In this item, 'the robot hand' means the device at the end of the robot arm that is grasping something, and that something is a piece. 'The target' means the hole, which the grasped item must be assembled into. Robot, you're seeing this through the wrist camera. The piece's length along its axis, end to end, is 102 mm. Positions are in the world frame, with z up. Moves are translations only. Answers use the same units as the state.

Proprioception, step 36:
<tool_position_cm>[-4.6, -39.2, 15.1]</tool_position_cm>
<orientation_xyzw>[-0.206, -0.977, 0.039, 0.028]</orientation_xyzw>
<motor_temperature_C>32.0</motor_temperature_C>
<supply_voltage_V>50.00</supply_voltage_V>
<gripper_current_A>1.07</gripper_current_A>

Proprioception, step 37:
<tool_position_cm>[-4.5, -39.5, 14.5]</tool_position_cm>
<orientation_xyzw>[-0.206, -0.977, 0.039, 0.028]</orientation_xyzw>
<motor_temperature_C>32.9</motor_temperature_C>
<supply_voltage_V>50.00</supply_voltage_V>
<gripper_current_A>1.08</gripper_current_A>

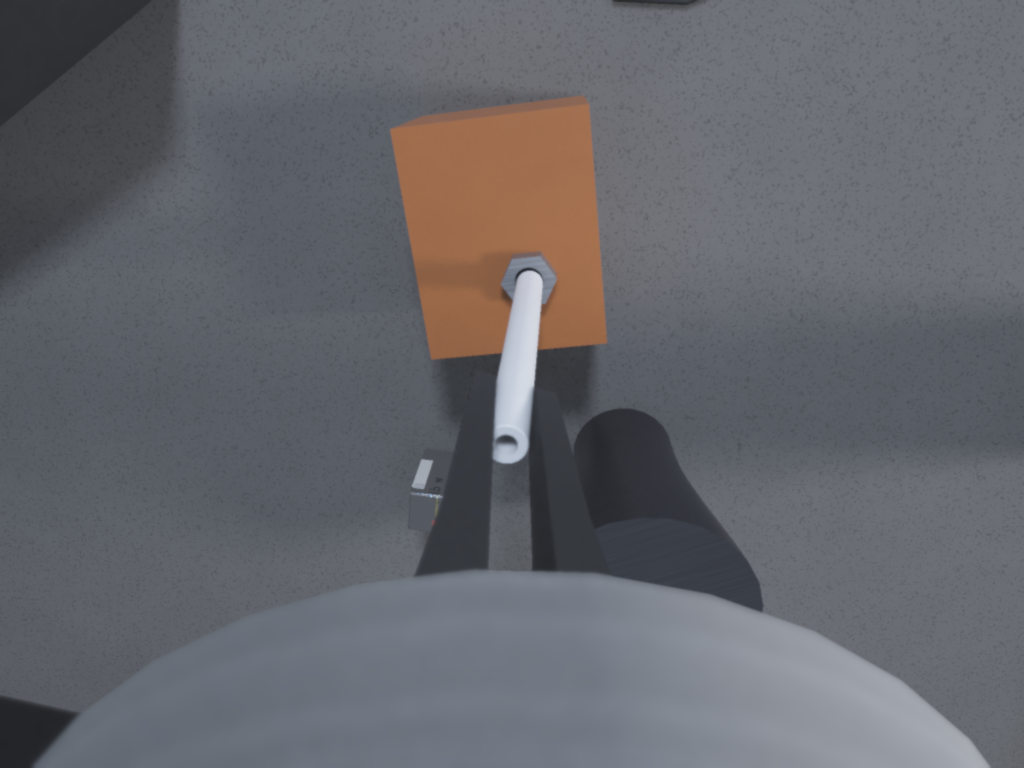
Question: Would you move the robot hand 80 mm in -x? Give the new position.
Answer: [-12.5, -39.5, 14.5]
